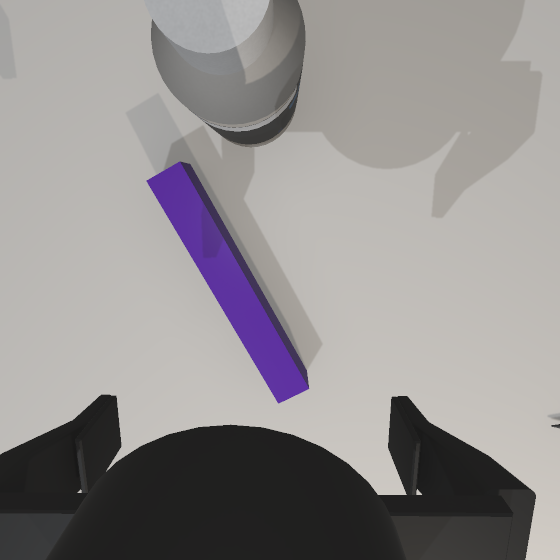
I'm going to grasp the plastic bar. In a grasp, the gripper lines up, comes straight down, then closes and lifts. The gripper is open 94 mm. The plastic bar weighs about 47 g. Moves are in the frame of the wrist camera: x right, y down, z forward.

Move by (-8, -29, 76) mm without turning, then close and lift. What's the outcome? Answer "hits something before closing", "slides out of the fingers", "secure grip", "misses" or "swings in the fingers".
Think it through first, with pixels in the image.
Open fingertips: (161, 316) and (335, 317)
Their height above the table: 9 mm
Way in: clear.
The fingers overlap it by 13 mm from their tips.
Width at the pads: 29 mm
Once gripped, the pads press on it head-on.
Weight: about 47 g
Center of mass: (235, 285), 20 mm horizontally from the middle of where it's gripped
The pads can hold that.
Answer: secure grip
